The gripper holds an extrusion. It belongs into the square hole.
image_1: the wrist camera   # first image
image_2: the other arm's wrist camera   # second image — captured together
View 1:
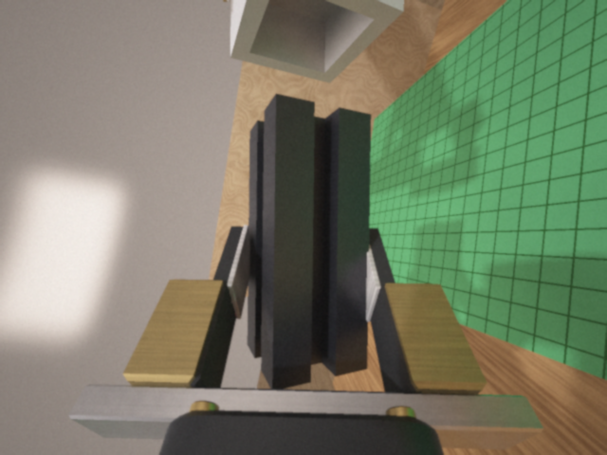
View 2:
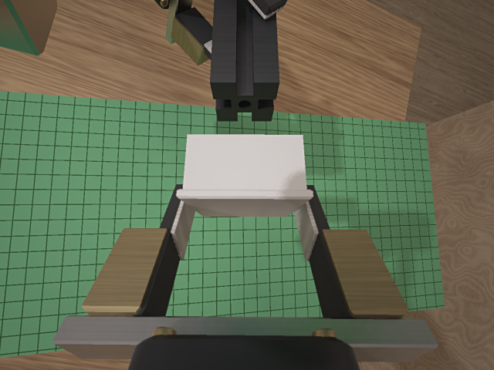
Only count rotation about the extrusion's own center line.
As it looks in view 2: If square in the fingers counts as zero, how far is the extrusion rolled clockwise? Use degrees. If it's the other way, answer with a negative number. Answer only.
-24
